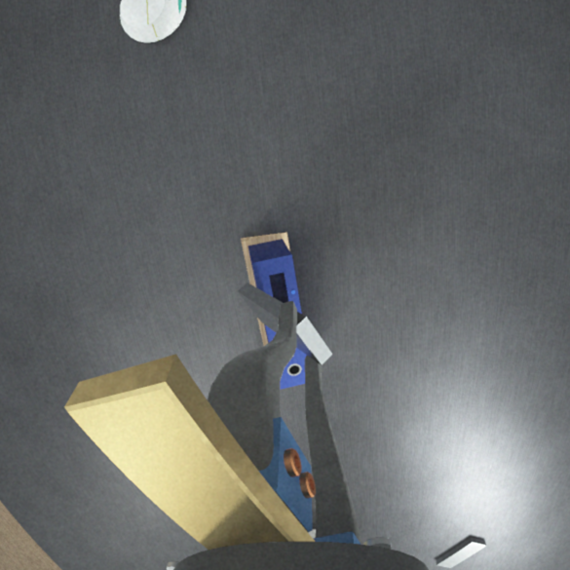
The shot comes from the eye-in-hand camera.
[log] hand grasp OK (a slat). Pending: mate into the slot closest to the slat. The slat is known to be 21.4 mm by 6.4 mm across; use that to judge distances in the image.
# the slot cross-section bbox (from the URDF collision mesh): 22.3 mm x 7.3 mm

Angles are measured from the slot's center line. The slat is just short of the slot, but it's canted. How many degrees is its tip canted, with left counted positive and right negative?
+20°
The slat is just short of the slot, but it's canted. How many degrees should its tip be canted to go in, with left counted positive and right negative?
-20°
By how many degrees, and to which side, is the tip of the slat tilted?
20° to the left
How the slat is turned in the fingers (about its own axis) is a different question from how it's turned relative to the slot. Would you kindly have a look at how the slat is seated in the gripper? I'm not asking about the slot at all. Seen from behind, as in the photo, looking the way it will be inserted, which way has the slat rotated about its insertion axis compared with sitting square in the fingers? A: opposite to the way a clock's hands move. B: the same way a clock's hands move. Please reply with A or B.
A
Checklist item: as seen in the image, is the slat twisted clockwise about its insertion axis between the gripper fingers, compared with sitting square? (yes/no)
No
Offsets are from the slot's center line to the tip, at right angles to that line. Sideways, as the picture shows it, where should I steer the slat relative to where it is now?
Further right
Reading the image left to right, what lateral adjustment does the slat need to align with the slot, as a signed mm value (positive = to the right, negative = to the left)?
+13.0 mm
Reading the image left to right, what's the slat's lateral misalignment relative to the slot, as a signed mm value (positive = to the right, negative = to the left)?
-13.0 mm
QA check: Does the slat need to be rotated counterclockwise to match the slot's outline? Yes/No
No
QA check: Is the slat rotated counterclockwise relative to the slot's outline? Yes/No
Yes
